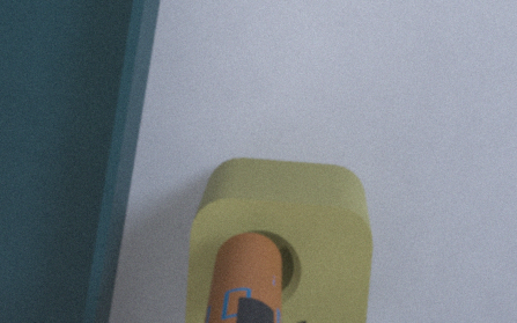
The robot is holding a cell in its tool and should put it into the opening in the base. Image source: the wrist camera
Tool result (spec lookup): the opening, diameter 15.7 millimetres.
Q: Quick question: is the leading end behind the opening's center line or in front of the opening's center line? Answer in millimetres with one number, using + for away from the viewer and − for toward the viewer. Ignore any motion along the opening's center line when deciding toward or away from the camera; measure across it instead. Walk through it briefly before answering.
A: Leading end at (248,262), opening at (258,270)
Gap along the axis ≈ 5.3 mm
Pushed straight in, it lands at (250,250)
Its miss has a component of 19.0 px toward the viewer
Scale that way ≈ 4.24 px/mm
Offset = 19.0 / 4.24 = 4.5 mm
So: -4.5

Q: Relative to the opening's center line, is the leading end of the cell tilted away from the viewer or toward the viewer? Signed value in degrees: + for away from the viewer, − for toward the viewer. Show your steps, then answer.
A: Leading end at (248,262)
10 mm back along its center line: (246,290)
If it were straight, that would be at (243,289)
The difference has a component of 0.7 px away from the viewer
At about 4.68 px/mm, that's 0.7 / 4.68 = 0.1 mm
Its back end leans asin(0.1 / 10) = 1° that way, so its leading end points toward the viewer
So: -1

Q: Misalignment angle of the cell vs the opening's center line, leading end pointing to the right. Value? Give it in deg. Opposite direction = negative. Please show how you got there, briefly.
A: Leading end at (248,262)
10 mm back along its center line: (246,290)
If it were straight, that would be at (243,289)
The difference has a component of 2.4 px to the right
At about 4.98 px/mm, that's 2.4 / 4.98 = 0.5 mm
Its back end leans asin(0.5 / 10) = 3° that way, so its leading end points to the left
So: -3

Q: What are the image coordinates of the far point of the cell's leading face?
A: (243,293)

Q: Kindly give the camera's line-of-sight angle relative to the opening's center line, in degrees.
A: 30 deg

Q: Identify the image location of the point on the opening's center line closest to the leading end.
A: (256,284)
